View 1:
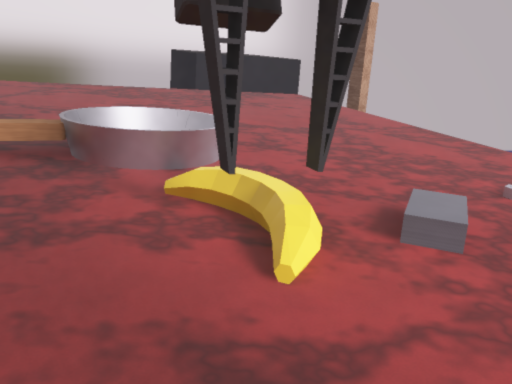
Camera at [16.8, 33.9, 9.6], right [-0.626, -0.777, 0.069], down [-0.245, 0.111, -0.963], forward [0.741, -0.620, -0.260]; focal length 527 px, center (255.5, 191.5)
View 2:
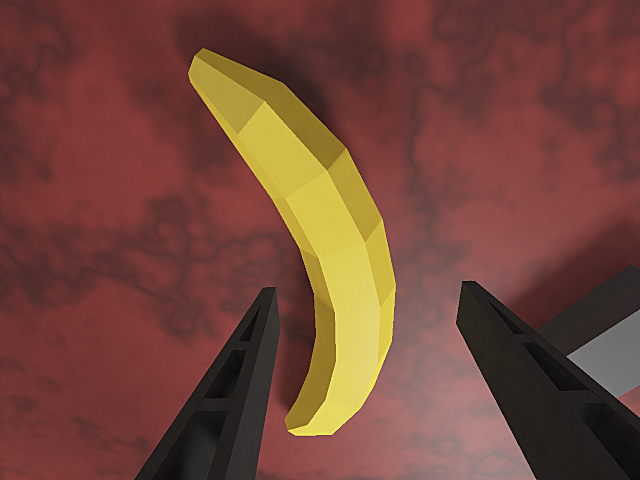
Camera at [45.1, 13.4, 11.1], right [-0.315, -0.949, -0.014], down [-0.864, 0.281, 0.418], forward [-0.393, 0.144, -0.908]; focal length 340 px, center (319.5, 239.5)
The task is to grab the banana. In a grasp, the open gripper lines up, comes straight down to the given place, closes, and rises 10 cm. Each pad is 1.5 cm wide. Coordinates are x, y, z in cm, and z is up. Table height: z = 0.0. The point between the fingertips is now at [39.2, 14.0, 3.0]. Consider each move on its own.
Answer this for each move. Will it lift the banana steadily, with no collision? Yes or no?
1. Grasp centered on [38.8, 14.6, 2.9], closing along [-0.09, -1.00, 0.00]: No
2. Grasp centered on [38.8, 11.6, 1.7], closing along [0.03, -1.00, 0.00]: No
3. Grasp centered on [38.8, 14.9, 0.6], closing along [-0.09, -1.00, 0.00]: Yes
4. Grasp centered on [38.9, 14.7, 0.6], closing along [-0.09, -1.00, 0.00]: Yes
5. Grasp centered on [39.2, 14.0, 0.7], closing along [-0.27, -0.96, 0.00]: Yes
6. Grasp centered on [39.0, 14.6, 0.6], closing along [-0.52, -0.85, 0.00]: Yes
